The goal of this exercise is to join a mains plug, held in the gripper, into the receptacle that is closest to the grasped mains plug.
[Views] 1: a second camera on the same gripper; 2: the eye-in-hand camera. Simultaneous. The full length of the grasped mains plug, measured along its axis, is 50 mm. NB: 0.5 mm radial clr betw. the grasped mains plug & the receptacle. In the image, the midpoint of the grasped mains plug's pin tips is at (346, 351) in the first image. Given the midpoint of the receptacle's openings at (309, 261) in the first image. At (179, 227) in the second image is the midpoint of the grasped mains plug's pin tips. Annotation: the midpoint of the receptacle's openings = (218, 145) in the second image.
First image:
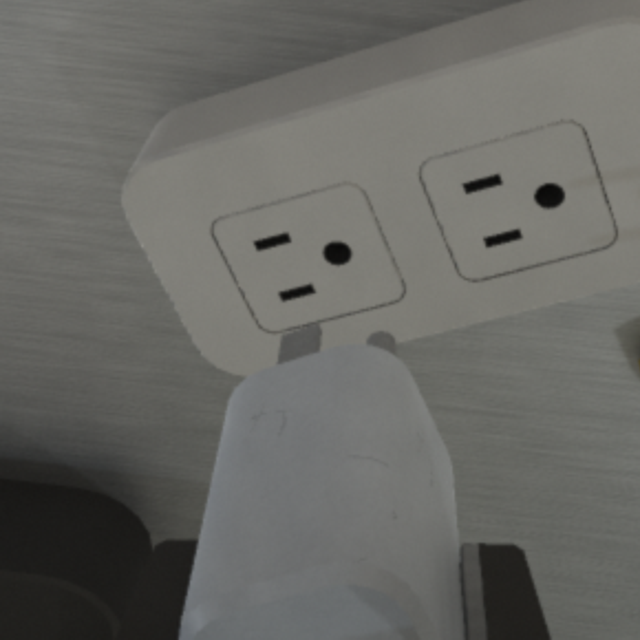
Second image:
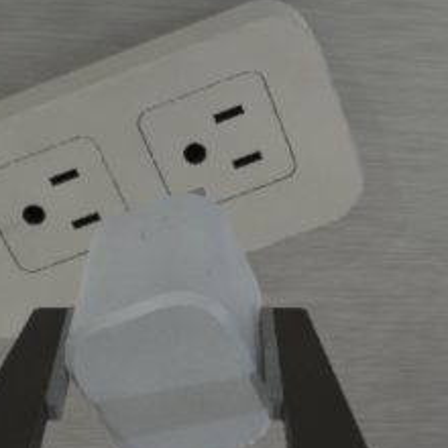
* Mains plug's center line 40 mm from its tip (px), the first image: (332, 597)
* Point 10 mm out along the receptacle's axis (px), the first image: (301, 296)
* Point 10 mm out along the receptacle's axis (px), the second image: (221, 161)
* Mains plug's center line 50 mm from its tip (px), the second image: (170, 391)
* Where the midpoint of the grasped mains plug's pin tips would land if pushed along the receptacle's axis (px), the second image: (176, 170)
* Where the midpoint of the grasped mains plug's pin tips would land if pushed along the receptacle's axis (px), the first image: (361, 236)
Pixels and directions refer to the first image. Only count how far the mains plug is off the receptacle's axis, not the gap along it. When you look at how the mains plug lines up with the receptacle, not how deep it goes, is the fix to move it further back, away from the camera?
Yes
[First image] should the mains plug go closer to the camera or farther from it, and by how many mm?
farther from the camera, 8 mm
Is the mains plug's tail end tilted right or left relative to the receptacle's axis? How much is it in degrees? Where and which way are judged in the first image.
Right, 3°
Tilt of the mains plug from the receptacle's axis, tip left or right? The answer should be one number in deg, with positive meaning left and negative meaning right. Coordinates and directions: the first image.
3
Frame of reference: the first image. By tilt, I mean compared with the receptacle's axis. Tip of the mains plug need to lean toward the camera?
Yes
